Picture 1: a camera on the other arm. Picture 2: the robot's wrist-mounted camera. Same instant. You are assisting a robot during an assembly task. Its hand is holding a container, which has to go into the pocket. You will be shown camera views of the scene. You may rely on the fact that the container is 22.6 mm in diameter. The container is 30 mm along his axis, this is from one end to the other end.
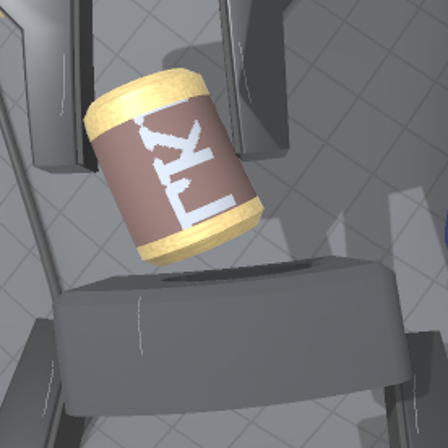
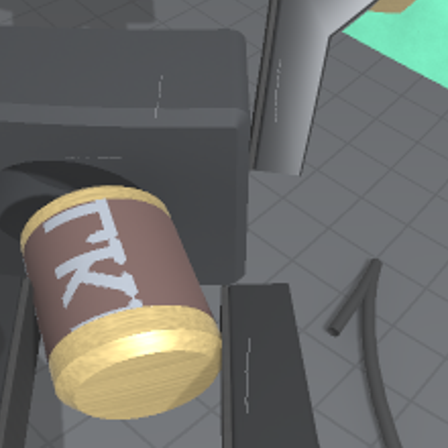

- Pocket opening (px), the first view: (241, 273)
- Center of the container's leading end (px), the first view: (208, 245)
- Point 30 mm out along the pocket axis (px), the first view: (222, 112)
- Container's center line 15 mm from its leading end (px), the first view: (171, 166)
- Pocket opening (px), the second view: (69, 213)
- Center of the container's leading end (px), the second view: (93, 225)
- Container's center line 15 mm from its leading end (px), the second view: (118, 302)
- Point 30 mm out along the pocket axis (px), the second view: (45, 376)
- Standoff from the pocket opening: 5.7 mm
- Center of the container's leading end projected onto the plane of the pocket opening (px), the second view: (97, 196)
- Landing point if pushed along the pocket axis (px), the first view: (212, 277)

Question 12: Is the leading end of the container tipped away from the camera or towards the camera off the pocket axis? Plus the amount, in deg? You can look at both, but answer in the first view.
4.2° away

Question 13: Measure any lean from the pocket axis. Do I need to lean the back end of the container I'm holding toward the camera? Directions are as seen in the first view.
No.

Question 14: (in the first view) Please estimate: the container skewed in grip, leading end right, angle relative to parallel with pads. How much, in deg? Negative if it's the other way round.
+18.5

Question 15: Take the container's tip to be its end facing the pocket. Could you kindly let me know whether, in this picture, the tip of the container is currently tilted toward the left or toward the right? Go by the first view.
The tip is tilted toward the right.

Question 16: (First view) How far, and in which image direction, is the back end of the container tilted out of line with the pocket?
18.6° to the left

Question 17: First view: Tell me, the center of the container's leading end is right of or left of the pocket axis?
Left

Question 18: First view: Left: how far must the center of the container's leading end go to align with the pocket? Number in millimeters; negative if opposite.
-5.0

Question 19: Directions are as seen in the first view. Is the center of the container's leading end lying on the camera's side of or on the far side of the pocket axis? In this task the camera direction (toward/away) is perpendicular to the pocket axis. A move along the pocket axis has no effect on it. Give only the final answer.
Camera's side
